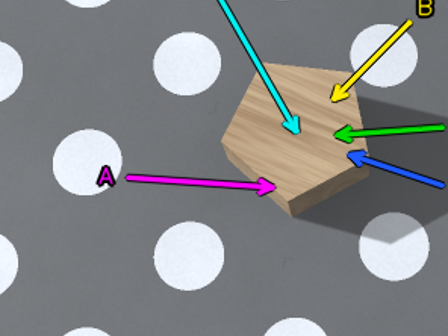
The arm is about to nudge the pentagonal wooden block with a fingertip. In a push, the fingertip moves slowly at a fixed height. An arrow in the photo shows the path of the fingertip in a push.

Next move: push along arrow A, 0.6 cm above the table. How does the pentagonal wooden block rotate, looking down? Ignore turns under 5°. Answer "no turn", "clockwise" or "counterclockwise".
counterclockwise

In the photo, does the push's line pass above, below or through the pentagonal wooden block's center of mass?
Below it

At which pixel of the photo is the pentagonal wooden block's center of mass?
[300, 136]

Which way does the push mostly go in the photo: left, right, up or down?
right

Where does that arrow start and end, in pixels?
From [128, 177] to [272, 187]
